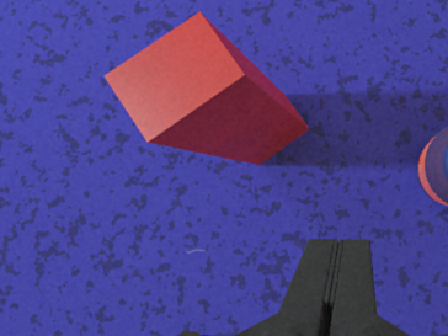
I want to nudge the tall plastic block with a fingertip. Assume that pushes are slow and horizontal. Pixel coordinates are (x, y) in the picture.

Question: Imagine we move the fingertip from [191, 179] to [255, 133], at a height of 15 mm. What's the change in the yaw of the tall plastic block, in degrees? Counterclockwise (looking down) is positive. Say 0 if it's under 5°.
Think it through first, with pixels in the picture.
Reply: In the picture, it goes mostly right.
The center of mass is at [238, 110]. Projected to the push's height, it's at [265, 125].
The push's line passes through the center of mass.
Pushing right, through the center of mass, slides it with almost no turn.
Answer: 0
